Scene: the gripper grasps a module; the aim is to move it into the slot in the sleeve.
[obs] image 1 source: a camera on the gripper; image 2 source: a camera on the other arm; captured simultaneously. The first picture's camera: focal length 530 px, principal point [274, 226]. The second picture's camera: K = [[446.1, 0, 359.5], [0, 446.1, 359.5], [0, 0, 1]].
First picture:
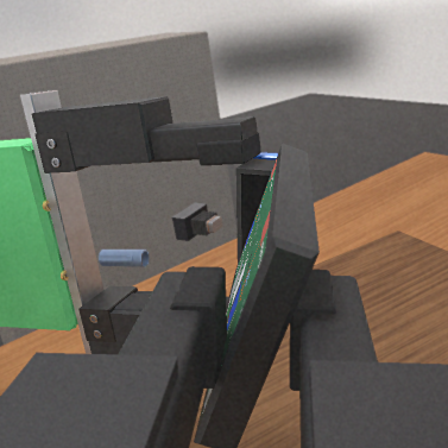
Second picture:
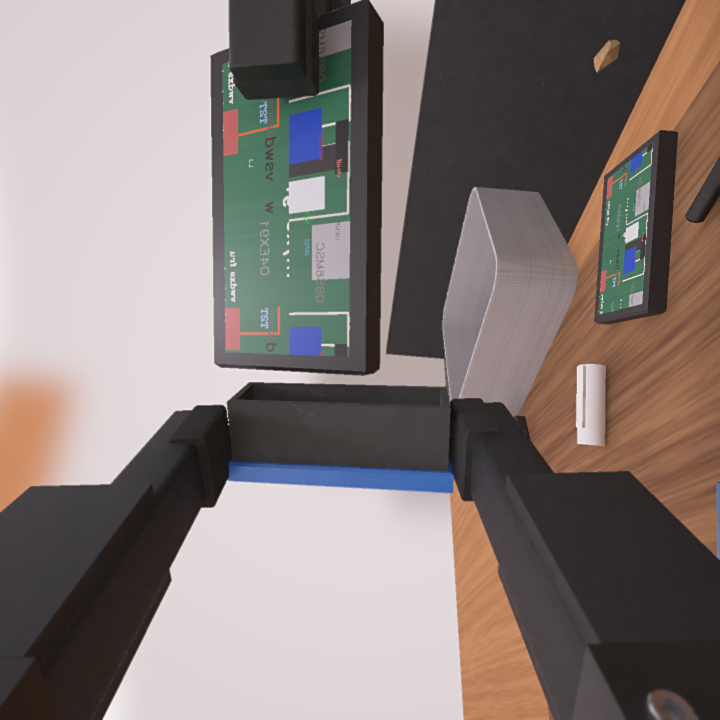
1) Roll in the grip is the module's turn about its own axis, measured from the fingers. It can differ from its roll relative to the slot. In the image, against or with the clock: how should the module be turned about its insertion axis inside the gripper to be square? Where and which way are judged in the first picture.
against the clock
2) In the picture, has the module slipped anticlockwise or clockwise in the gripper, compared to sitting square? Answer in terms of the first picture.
clockwise
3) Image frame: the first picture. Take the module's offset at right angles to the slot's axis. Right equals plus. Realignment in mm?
-6 mm
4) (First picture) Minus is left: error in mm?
6 mm
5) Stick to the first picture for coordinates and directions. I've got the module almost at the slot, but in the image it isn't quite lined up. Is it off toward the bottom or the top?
top
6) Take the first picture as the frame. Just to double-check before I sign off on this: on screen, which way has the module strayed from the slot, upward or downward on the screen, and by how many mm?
Upward, 15 mm
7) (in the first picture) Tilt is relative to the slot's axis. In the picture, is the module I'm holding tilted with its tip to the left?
Yes
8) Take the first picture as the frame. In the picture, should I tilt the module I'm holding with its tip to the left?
No
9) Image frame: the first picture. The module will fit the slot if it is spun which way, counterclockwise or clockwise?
counterclockwise
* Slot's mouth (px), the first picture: [257, 244]
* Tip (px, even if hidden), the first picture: [270, 212]
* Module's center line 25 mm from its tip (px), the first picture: [267, 236]
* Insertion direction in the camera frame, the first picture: [0.24, -0.33, 0.91]
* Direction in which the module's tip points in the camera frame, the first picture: [0.03, -0.34, 0.94]
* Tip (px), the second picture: [292, 370]
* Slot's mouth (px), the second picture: [340, 393]
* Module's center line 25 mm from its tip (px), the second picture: [292, 285]
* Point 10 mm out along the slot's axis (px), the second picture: [339, 359]
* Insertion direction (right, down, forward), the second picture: [0.02, 0.96, 0.27]
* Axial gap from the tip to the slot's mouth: 5 mm
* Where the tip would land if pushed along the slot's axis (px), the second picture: [293, 385]
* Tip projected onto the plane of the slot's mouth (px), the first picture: [273, 208]
